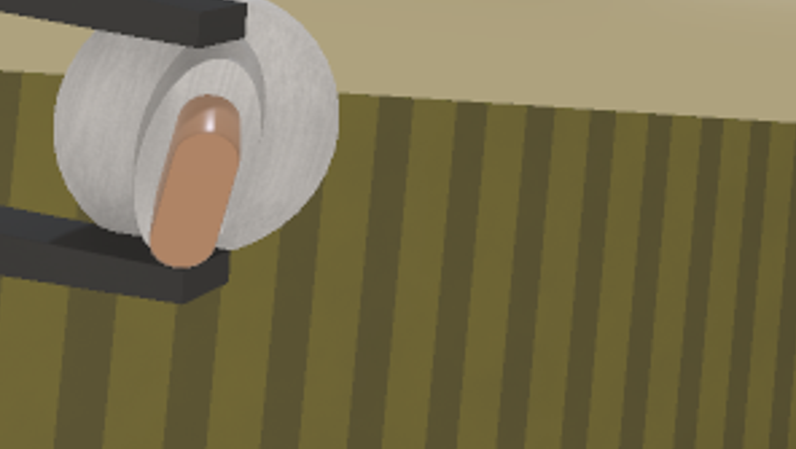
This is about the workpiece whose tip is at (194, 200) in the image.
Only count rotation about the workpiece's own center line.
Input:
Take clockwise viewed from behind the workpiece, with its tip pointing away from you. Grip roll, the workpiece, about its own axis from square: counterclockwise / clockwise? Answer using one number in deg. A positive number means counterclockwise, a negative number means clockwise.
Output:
10.8
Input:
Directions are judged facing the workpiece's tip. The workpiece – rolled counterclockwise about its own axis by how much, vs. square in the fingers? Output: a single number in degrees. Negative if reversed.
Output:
-10.8
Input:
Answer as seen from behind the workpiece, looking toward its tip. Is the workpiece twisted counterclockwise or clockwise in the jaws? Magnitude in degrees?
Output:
Counterclockwise, 10.8 degrees
